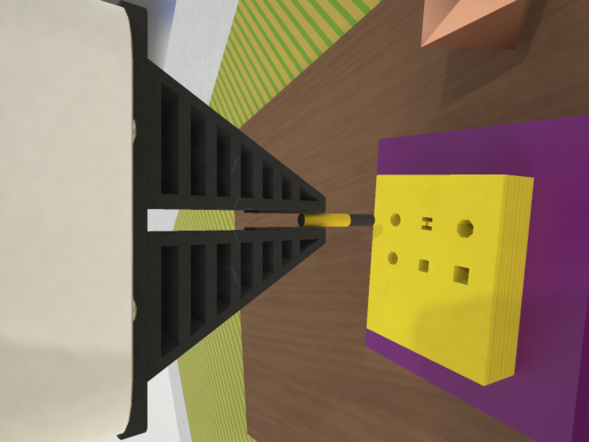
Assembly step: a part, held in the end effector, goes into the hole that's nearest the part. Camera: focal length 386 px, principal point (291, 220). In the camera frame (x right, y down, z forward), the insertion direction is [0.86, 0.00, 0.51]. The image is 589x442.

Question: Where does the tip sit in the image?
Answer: (370, 220)
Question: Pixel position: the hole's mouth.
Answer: (395, 219)
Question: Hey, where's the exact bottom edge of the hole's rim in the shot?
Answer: (395, 226)
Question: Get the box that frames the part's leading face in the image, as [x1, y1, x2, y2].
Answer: [366, 214, 375, 226]
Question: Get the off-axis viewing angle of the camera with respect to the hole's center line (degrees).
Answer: 44
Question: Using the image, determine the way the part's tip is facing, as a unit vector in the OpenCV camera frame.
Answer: [0.86, 0.00, 0.51]
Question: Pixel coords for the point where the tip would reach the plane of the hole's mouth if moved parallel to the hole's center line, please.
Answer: (391, 220)
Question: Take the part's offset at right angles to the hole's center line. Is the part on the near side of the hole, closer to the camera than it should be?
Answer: No
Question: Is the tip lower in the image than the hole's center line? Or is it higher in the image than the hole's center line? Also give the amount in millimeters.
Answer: 0.1 mm lower
